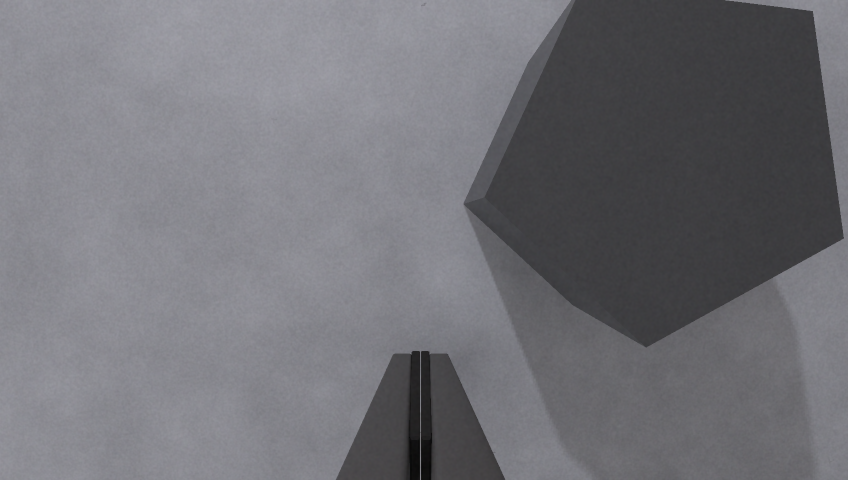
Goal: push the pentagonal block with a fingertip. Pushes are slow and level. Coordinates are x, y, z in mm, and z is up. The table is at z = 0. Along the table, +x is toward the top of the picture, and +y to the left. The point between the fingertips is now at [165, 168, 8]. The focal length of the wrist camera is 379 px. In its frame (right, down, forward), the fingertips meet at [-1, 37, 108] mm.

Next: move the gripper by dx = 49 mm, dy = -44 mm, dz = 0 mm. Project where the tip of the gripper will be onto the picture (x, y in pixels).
[578, 198]

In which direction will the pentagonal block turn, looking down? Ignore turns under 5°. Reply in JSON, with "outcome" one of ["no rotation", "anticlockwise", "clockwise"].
{"outcome": "no rotation"}
